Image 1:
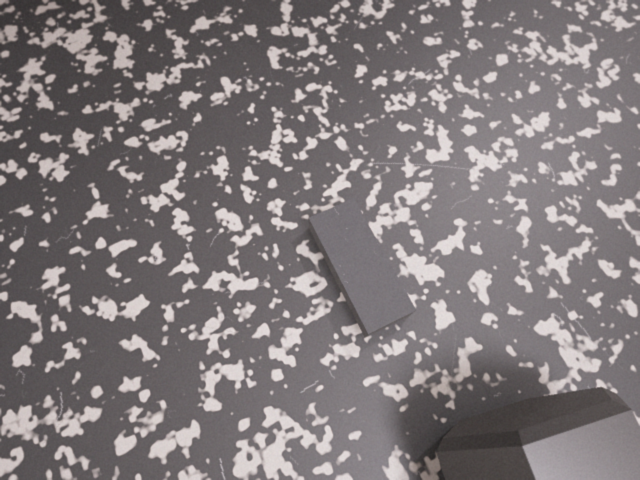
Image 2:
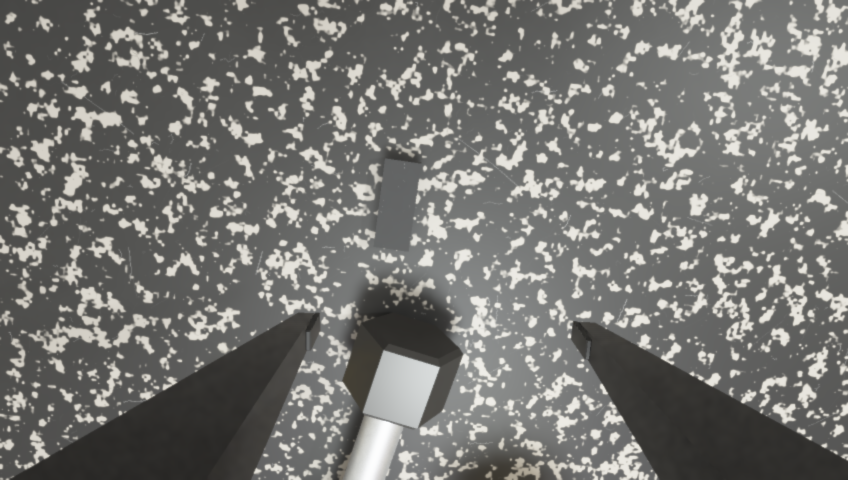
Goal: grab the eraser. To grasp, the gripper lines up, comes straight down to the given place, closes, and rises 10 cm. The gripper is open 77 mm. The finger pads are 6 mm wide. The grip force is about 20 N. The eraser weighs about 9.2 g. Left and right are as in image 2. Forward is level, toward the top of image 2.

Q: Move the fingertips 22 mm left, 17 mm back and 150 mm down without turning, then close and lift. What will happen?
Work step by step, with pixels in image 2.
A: Open fingertips: (329, 255) and (462, 260)
Their height above the table: 9 mm
Way in: clear.
Between the pads: nothing. They close 1 mm to the side of it.
Answer: The fingers miss it, and close on air.
